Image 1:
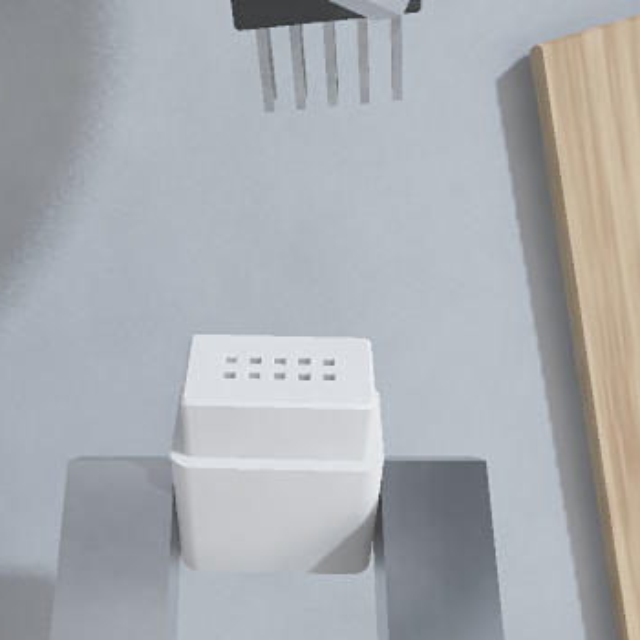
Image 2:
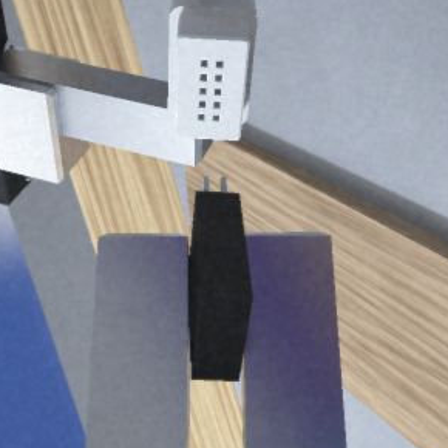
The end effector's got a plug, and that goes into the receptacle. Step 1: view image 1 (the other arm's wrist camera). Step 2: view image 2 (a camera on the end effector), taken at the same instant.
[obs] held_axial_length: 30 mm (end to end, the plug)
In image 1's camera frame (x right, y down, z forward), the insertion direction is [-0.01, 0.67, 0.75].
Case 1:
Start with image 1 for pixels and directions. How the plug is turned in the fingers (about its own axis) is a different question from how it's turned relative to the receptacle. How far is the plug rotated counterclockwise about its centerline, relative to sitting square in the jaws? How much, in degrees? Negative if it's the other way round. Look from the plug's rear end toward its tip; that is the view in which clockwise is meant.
-5.9
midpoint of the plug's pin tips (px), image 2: (211, 208)
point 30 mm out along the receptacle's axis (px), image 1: (283, 50)
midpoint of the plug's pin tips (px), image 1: (333, 98)
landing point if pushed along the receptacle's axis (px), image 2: (210, 113)
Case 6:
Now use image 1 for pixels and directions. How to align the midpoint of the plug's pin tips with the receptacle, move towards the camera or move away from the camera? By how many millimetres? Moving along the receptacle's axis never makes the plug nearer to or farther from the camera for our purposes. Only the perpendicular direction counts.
0.4 mm towards
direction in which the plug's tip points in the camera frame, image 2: [-0.05, -0.64, 0.77]
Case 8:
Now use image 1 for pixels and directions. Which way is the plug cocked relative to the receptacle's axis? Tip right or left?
right
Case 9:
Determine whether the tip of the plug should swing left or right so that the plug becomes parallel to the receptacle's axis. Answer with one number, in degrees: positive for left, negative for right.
6.9
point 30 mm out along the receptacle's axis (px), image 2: (210, 201)
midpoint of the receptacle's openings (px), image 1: (279, 367)
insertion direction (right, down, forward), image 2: [-0.01, -0.72, 0.69]
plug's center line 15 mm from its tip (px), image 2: (215, 268)
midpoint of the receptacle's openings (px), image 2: (210, 91)
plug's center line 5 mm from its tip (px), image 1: (329, 30)
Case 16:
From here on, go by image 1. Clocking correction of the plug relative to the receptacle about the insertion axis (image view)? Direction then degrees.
CCW 2.2 deg
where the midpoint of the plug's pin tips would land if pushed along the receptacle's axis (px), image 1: (318, 366)
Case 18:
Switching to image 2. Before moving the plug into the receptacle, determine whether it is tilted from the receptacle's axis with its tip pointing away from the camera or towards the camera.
away
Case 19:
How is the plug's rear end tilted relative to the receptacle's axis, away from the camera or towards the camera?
towards
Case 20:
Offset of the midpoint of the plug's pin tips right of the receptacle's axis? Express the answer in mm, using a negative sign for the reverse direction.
0.1
